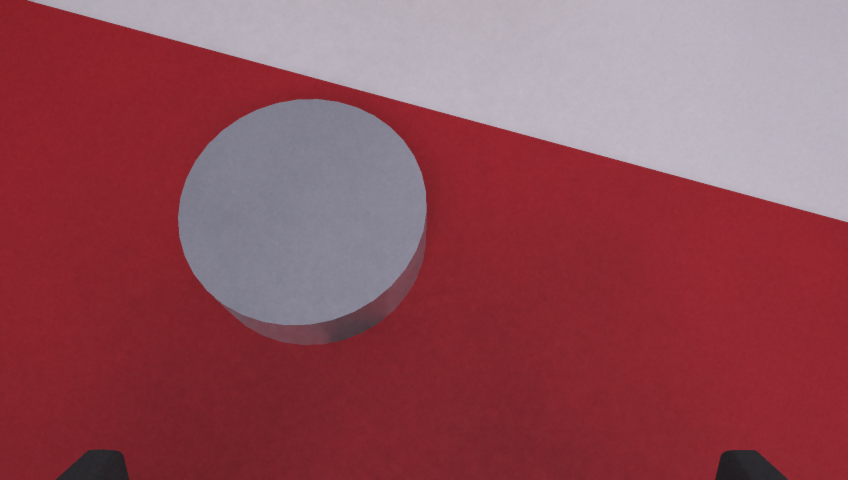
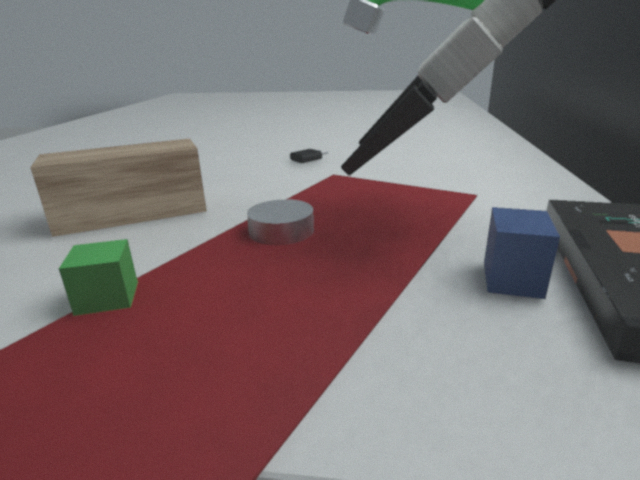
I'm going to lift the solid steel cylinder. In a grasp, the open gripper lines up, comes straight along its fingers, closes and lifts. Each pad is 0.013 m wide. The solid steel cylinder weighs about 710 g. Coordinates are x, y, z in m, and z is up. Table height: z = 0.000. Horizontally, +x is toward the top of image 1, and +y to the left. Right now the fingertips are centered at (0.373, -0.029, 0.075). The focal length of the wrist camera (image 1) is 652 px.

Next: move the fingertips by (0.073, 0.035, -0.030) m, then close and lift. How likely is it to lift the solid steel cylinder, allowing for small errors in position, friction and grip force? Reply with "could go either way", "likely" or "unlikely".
unlikely
